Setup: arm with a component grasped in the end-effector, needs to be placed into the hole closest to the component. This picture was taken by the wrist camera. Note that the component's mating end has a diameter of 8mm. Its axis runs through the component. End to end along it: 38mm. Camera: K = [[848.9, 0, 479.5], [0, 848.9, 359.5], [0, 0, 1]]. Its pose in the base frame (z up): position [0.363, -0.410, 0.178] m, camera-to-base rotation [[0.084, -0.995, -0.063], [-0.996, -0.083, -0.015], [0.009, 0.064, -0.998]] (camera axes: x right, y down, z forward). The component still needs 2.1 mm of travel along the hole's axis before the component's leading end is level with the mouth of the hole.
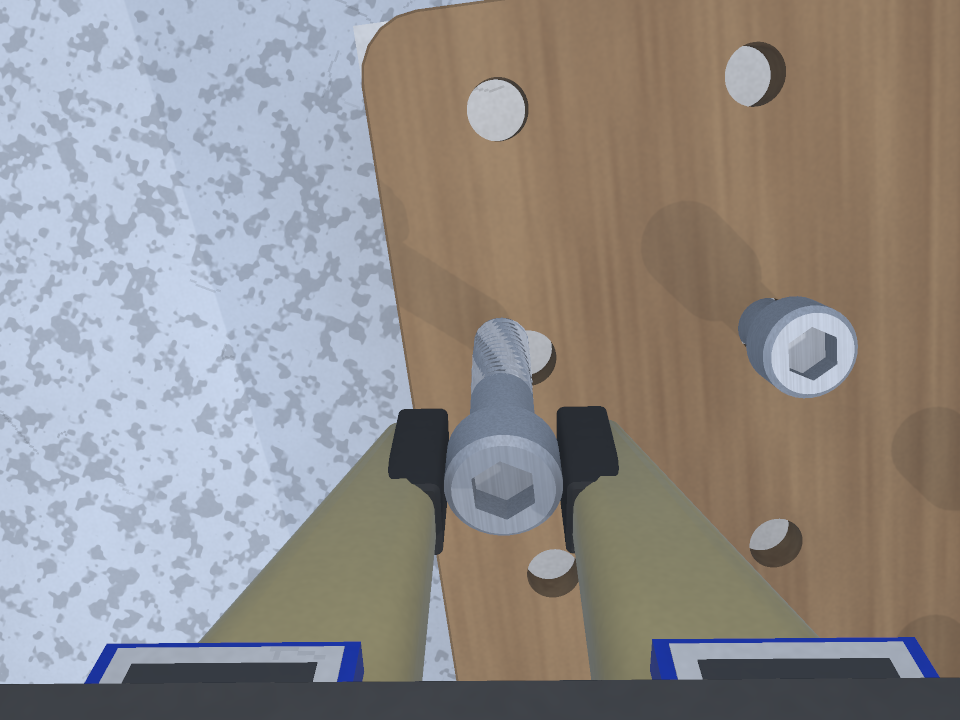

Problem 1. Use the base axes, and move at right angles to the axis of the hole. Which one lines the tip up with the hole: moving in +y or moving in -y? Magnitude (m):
0.0043 m -y
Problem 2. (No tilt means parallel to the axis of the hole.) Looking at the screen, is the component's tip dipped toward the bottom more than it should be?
No
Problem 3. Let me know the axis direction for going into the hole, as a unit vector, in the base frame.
[0.19, 0.04, -0.98]
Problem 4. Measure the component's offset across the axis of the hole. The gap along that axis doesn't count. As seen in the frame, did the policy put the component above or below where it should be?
Above
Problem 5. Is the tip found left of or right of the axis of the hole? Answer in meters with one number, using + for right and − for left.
-0.0041
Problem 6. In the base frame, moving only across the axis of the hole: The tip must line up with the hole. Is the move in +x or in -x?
-x
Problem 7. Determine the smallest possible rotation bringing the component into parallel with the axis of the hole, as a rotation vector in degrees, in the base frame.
[2, 10, 1]
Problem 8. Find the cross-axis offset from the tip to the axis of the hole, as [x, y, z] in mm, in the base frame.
[-2.6, -4.3, -0.7]
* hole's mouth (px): (527, 358)
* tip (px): (501, 341)
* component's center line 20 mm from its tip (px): (502, 408)
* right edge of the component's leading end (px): (527, 342)
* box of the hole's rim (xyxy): [499, 330, 556, 386]
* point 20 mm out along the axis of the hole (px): (542, 399)
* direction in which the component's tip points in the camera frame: [0.02, -0.42, 0.91]
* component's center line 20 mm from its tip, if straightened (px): (510, 380)
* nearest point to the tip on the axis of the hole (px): (529, 362)
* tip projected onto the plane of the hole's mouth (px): (500, 338)
